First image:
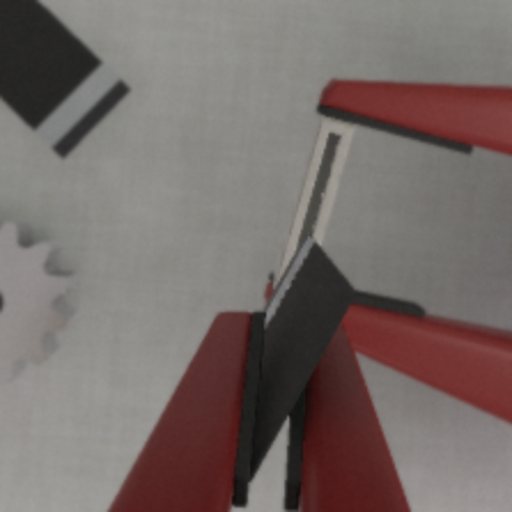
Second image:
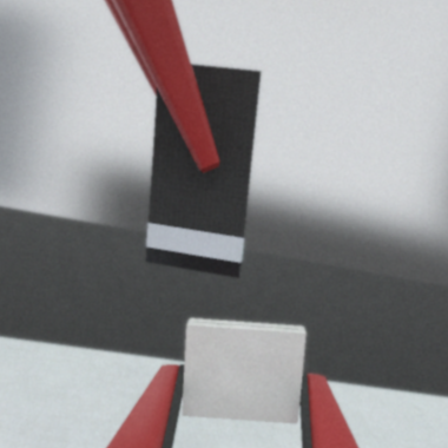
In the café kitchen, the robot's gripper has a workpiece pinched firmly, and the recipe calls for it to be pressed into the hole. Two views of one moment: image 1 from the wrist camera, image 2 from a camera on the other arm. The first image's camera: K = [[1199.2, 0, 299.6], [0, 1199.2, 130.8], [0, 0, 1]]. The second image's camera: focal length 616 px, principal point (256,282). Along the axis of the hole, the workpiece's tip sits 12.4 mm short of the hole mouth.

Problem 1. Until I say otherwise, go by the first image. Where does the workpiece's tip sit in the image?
(269,304)
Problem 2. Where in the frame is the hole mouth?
(313,208)
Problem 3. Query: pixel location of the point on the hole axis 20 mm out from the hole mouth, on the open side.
(314,225)
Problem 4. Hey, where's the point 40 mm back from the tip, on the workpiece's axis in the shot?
(294,368)
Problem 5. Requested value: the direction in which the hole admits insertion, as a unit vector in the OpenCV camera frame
[0.00, -0.06, 1.00]
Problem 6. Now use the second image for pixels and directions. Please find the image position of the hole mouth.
(246,324)
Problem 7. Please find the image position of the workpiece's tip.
(192,269)
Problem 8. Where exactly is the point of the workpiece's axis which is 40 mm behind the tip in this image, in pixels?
(205,103)
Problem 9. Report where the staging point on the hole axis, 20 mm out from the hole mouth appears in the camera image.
(252,244)
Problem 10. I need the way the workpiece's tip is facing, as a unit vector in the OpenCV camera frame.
[-0.11, 0.96, 0.27]
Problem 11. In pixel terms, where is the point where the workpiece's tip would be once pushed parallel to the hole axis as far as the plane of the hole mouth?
(189,317)
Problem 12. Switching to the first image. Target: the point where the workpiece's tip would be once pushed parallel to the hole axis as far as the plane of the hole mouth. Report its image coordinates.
(271,289)
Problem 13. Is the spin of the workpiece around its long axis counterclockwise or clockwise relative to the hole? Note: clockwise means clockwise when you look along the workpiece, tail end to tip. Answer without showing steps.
Clockwise
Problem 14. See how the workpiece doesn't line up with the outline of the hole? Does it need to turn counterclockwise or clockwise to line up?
counterclockwise
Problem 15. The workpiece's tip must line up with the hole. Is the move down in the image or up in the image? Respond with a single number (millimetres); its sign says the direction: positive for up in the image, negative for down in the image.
13.2
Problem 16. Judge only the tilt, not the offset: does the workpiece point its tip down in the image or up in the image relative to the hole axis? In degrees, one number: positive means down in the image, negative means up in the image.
0
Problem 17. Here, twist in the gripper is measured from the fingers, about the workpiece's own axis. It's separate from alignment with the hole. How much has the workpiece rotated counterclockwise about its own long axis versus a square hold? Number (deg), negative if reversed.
-25
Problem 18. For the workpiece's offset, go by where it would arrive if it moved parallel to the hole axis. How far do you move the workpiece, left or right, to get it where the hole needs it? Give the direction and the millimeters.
6.8 mm right
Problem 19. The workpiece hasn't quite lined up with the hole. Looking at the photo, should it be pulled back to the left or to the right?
It should be pulled back to the right.
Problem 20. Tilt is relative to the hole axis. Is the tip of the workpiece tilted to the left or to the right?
The tip is tilted to the left.
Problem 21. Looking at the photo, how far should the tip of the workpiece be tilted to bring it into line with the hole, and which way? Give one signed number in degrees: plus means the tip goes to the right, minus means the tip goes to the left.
6°
